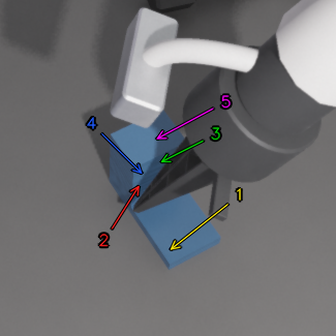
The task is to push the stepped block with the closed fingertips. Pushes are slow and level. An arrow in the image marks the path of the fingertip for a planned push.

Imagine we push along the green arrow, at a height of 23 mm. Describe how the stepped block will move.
It slides, and turns counterclockwise by about 5° (seen from above).
